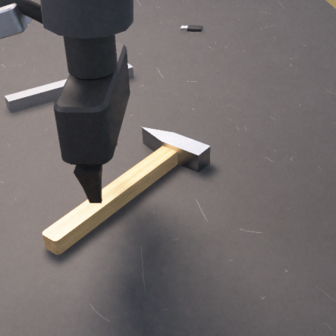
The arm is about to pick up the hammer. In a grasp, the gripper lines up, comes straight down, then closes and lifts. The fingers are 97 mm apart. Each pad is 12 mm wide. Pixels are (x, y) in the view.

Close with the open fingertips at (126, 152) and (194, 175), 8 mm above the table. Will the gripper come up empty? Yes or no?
No
